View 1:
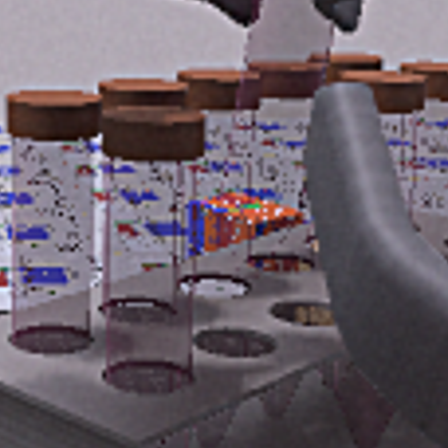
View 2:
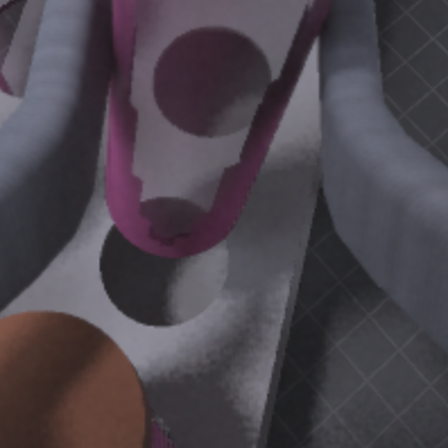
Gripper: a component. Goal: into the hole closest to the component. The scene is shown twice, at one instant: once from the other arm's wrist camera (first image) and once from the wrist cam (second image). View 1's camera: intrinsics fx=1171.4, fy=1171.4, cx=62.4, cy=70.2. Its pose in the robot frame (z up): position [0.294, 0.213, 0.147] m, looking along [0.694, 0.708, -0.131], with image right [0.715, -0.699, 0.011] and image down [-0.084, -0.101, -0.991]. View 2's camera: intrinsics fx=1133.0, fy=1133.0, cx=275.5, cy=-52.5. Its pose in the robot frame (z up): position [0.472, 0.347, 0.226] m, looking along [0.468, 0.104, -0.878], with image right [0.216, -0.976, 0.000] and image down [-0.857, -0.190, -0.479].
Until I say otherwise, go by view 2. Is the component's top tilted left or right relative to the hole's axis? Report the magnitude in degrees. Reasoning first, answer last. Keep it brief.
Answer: Tip at [168, 221]
50 mm back along its center line: [197, 92]
If it were straight, that would be at [128, 93]
The difference has a component of 68.8 px right
At about 9.54 px/mm, that's 68.8 / 9.54 = 7.2 mm
Its top leans asin(7.2 / 50) = 8° that way, so its tip points left
Answer: Right, 8°
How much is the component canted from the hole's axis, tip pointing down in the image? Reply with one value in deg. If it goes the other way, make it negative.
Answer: 0
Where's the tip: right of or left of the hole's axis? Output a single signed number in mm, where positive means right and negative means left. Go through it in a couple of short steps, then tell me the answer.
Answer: Tip at [168, 221], hole at [164, 259]
Gap along the axis ≈ 16.1 mm
Pushed straight in, it lands at [176, 248]
Its miss has a component of 11.9 px right
Scale that way ≈ 6.44 px/mm
Offset = 11.9 / 6.44 = 1.8 mm
Answer: 1.8
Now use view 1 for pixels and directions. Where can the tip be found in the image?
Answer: [247, 275]
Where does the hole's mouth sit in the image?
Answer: [234, 341]
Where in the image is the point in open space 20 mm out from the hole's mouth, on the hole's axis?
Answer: [237, 259]
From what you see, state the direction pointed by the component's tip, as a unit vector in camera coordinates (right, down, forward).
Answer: [-0.14, 0.97, 0.20]
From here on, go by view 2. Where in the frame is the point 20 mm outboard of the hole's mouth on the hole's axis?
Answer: [152, 225]
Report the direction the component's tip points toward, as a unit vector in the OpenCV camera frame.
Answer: [-0.14, 0.48, 0.87]
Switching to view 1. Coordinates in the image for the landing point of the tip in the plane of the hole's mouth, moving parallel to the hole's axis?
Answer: [244, 341]
